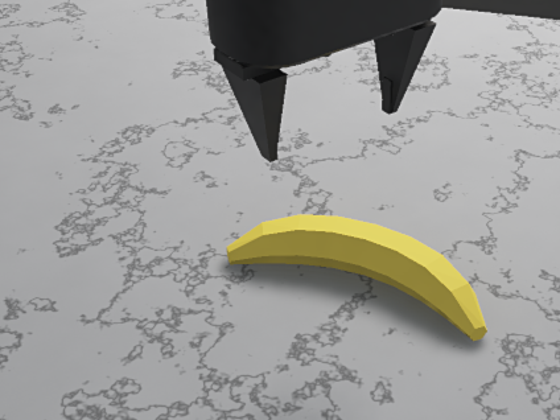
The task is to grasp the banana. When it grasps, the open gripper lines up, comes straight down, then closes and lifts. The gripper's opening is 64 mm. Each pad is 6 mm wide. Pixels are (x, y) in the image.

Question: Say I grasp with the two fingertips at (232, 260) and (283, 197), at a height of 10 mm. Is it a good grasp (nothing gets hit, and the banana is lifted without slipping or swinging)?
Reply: No
